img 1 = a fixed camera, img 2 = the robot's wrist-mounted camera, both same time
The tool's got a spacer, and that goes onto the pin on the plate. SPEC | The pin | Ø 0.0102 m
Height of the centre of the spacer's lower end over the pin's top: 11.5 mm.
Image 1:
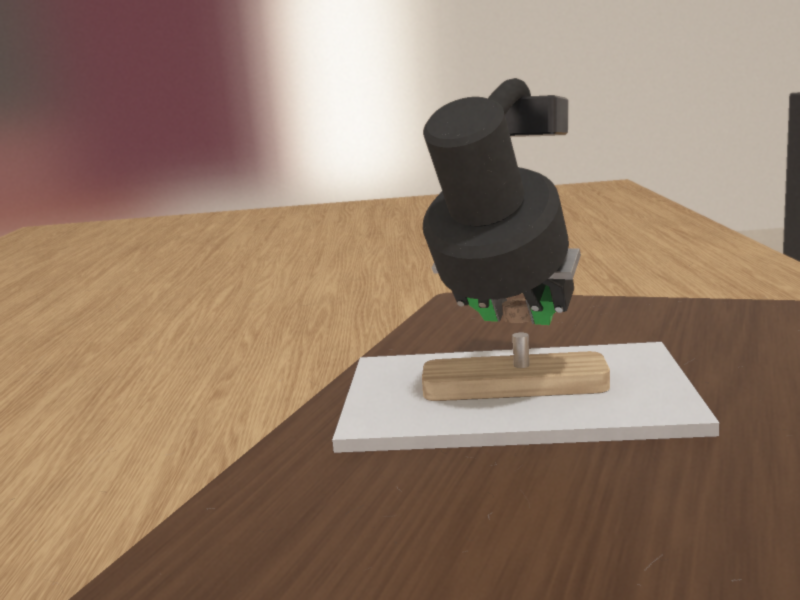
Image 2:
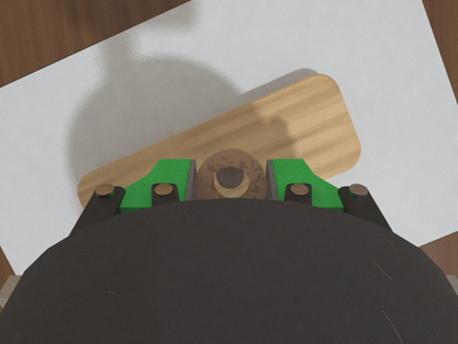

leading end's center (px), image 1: (520, 318)
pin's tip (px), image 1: (520, 335)
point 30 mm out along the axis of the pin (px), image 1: (518, 290)
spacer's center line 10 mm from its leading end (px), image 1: (519, 303)
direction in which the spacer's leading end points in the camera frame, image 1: [0.11, 0.96, 0.25]
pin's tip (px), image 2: (230, 175)
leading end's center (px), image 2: (231, 180)
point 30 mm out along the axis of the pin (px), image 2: (230, 189)
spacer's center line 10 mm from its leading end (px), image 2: (230, 185)
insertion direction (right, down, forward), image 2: [0.00, -0.12, 0.99]
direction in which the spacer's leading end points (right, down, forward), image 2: [0.04, -0.13, 0.99]
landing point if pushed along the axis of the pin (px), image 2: (231, 175)
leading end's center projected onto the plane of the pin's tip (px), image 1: (520, 335)

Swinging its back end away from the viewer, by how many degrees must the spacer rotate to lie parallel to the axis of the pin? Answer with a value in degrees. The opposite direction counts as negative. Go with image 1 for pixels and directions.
0
